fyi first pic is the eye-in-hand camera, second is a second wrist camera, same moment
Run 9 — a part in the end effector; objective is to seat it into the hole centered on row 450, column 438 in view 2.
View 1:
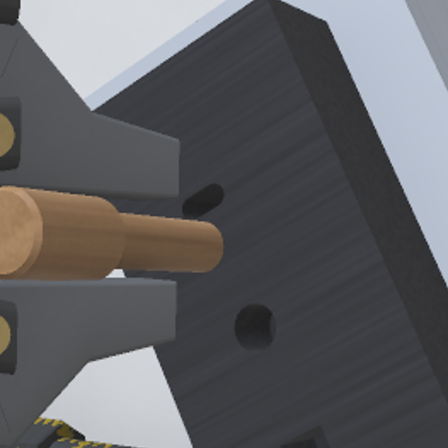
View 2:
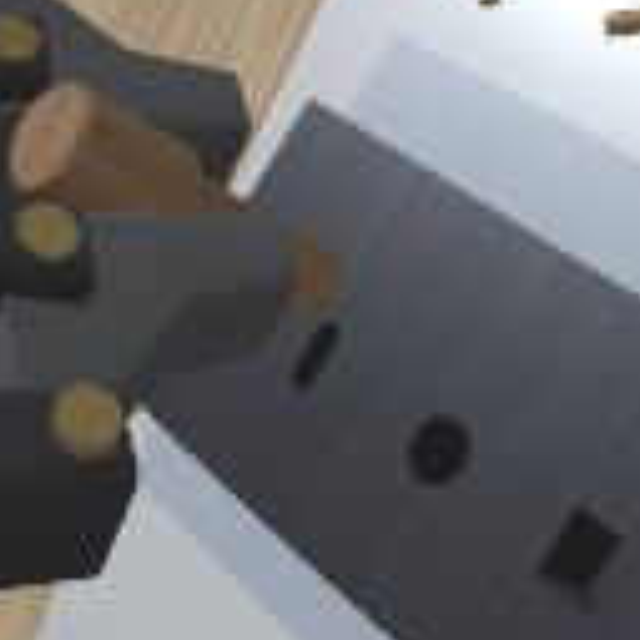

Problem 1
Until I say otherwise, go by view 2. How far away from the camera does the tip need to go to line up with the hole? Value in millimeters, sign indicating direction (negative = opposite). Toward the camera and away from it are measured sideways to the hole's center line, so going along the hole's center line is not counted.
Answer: -6
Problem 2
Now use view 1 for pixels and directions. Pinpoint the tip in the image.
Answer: [202, 247]
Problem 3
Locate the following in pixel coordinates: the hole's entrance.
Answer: [255, 327]
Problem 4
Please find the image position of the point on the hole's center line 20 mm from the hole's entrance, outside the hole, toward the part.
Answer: [161, 331]
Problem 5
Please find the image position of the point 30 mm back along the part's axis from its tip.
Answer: [12, 233]
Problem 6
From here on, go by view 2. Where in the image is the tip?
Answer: [315, 279]
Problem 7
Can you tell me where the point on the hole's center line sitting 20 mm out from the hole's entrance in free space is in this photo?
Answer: [296, 390]
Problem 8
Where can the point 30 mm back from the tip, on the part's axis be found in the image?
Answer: [58, 143]
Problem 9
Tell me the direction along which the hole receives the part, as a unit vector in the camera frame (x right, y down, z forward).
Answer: [0.44, 0.34, 0.83]
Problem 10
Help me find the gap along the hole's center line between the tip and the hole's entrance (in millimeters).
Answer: 17 mm
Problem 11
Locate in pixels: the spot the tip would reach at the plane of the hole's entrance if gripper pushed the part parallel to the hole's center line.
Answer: [432, 340]
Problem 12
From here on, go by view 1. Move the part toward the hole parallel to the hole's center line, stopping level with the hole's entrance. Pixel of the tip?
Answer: [279, 252]
